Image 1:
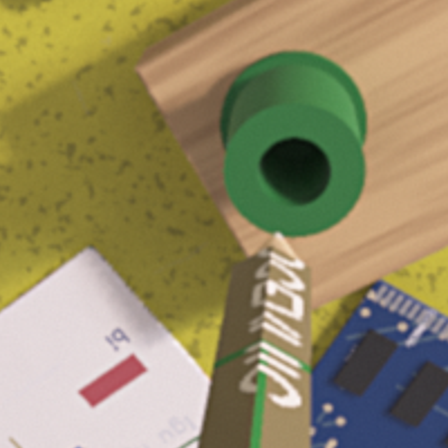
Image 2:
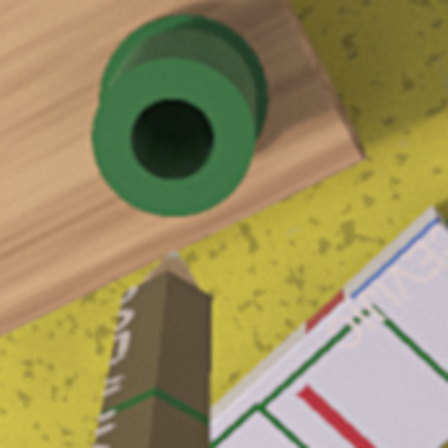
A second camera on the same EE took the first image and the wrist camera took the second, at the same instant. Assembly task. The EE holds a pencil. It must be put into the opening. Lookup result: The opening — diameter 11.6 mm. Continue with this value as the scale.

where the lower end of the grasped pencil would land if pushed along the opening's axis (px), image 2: [190, 168]
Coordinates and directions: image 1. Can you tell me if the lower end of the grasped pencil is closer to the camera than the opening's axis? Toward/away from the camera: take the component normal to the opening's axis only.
yes
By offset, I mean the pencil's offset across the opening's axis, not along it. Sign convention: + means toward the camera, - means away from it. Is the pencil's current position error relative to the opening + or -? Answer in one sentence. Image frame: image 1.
The error is +.
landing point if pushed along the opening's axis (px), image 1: [278, 148]
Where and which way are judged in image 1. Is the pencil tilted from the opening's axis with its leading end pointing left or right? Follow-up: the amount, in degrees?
1.5° right
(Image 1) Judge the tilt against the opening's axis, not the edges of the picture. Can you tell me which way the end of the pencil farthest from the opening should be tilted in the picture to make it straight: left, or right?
Right
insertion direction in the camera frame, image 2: [0.14, -0.26, 0.95]
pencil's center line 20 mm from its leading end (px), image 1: [270, 299]
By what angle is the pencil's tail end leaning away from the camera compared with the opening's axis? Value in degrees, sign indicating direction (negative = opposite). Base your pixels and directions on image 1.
-2.5
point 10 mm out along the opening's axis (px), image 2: [167, 158]
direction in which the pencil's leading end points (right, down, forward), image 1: [0.12, -0.31, 0.94]
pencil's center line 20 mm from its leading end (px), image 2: [166, 332]
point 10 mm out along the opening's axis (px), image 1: [294, 193]
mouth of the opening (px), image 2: [172, 139]
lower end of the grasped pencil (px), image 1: [276, 236]
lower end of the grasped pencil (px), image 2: [173, 255]
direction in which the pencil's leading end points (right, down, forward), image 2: [0.12, -0.31, 0.94]
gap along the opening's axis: 36.7 mm
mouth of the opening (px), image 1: [294, 172]
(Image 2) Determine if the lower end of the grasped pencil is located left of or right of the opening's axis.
right
